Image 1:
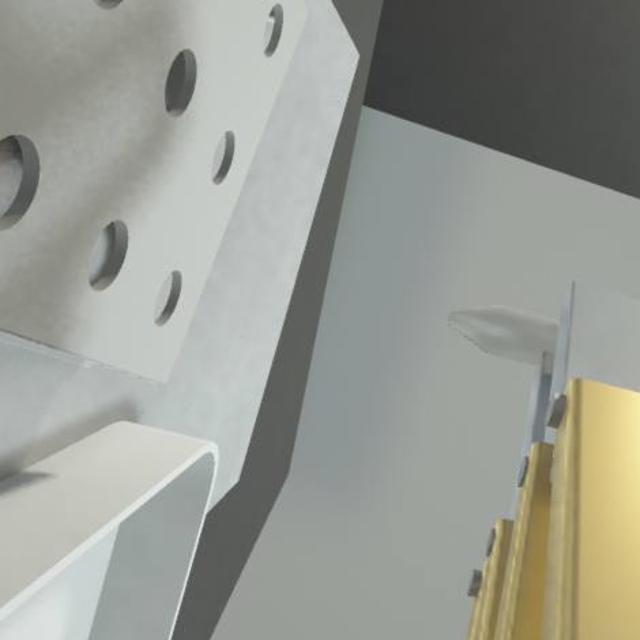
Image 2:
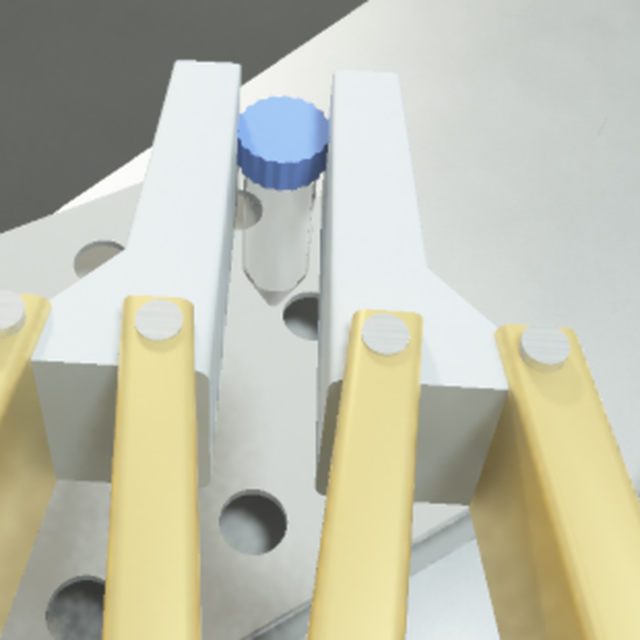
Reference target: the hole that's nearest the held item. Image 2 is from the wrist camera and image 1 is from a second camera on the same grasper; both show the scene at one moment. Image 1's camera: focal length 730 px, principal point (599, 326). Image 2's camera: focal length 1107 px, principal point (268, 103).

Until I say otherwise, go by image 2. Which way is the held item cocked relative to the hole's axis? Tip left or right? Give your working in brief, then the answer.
Tip at (273, 300)
30 mm back along its center line: (281, 160)
If it were straight, that would be at (288, 159)
The difference has a component of 6.2 px left
At about 7.81 px/mm, that's 6.2 / 7.81 = 0.8 mm
Its tail end leans asin(0.8 / 30) = 2° that way, so its tip points right
=> Right
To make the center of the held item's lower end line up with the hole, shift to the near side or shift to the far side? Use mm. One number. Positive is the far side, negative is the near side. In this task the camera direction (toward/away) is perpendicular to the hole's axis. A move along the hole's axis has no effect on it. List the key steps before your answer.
Image 2: tip at (273, 300), hole at (253, 521)
Image 1: tip at (448, 317), hole at (109, 255)
Let g be the gap along the axis, d the offset away from image 2's camera, and s the offset to the right in image 2
s ≈ -0.5 mm
In image 2 it looks 30.5 mm out along the axis: 0.43 g + 0.9 d = 30.5
In image 1 it looks 52.5 mm out along the axis: 0.93 g + 0.26 d + 0.27 s = 52.5
Solving: g = 54.4 mm, d = 7.9 mm
=> -7.9
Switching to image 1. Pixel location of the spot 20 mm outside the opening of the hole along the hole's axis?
(237, 291)
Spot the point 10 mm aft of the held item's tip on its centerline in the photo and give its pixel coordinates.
(501, 331)
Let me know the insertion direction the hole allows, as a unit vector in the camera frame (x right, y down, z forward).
[-0.94, -0.28, -0.21]
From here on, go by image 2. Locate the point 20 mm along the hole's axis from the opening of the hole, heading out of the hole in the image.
(259, 465)
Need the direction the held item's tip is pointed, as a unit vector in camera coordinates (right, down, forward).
[-0.03, 0.72, 0.69]
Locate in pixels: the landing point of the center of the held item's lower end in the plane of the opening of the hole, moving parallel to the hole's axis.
(254, 480)
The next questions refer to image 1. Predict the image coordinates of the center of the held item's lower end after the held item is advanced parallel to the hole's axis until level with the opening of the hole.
(132, 226)
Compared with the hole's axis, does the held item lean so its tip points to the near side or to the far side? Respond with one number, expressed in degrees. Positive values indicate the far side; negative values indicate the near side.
1
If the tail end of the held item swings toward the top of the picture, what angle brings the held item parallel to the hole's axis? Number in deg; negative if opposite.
-1
